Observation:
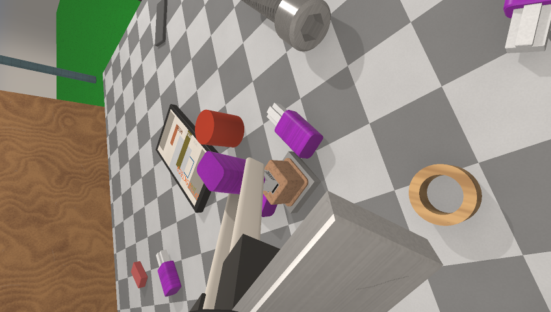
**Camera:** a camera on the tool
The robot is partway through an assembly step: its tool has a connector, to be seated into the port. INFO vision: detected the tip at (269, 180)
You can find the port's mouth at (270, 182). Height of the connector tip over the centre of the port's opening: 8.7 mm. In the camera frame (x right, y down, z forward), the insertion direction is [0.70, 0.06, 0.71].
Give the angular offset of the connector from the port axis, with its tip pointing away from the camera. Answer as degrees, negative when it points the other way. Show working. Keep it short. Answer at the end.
If it were straight, the connector would be seen about 46° from end-on
It's seen about 39° from end-on
Its rear end leans 46 - 39 = 7° toward the camera, so its tip points away from the camera
Answer: 7
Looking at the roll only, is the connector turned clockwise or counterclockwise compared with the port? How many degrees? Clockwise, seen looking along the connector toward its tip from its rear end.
5° counterclockwise
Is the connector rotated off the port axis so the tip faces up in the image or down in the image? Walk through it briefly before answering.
Tip at (269, 180)
30 mm back along its center line: (231, 174)
If it were straight, that would be at (226, 180)
The difference has a component of 6.4 px up in the image
At about 2.01 px/mm, that's 6.4 / 2.01 = 3.2 mm
Its rear end leans asin(3.2 / 30) = 6° that way, so its tip points down in the image
Answer: down
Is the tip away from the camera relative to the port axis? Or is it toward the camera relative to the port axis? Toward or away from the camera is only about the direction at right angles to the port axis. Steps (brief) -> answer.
Tip at (269, 180), port at (270, 182)
Gap along the axis ≈ 8.7 mm
Pushed straight in, it lands at (279, 180)
Its miss has a component of 9.2 px toward the camera
Scale that way ≈ 1.18 px/mm
Offset = 9.2 / 1.18 = 7.8 mm
Answer: toward
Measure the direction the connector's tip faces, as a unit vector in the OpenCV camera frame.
[0.61, 0.17, 0.77]
